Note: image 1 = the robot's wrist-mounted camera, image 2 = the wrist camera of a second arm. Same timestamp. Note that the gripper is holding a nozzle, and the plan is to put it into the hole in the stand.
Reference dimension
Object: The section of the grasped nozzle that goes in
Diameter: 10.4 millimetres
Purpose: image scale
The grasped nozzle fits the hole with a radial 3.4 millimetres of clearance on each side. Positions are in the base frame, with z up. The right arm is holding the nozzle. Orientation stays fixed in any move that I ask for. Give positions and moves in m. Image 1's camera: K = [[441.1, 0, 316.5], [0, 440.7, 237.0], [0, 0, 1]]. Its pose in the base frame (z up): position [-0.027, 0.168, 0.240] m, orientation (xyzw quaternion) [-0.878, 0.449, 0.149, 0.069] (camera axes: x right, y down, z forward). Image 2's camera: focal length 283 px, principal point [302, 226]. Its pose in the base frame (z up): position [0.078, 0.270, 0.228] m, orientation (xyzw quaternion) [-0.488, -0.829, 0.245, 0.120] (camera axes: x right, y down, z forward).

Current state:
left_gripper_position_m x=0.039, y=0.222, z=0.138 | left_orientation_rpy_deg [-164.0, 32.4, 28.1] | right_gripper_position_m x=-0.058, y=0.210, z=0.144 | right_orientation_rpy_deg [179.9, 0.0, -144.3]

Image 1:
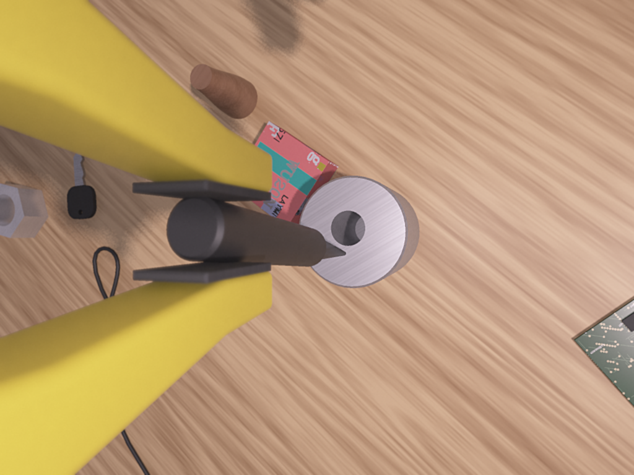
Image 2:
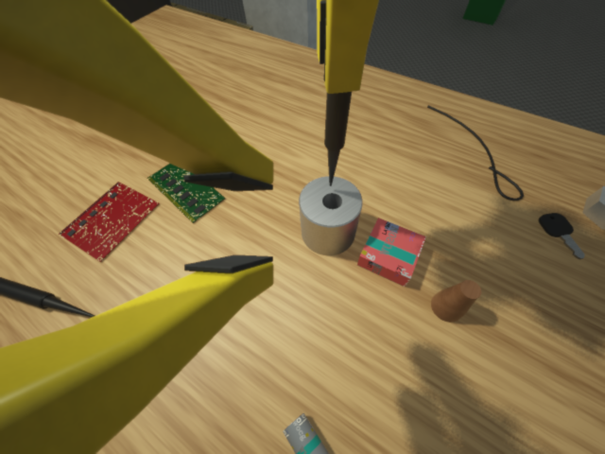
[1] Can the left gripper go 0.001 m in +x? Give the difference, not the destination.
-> x=0.001, y=0.000, z=0.000
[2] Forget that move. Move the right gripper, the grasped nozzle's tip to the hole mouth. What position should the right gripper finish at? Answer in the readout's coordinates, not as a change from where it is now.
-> x=-0.048, y=0.217, z=0.137
